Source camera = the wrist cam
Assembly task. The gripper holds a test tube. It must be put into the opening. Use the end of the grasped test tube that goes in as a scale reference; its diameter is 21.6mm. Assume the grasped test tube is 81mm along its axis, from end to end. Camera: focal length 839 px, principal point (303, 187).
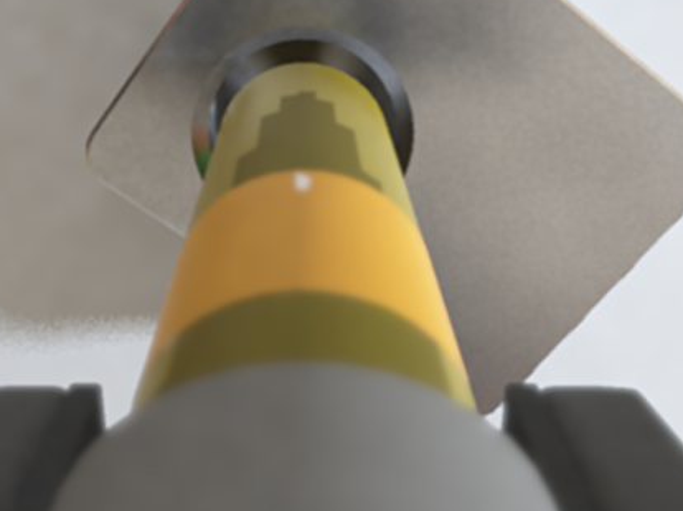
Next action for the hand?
It's lined up and straight, so slide it straight in.
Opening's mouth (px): (303, 138)
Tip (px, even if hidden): (303, 143)
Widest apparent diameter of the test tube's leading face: 150 px
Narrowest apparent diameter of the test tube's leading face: 142 px
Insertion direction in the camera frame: [-0.02, -0.33, 0.94]
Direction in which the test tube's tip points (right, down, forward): [0.00, -0.36, 0.93]
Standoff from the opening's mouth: 2 mm
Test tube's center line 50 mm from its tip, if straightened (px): (320, 337)
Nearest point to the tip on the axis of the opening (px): (303, 143)
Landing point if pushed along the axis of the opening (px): (303, 138)
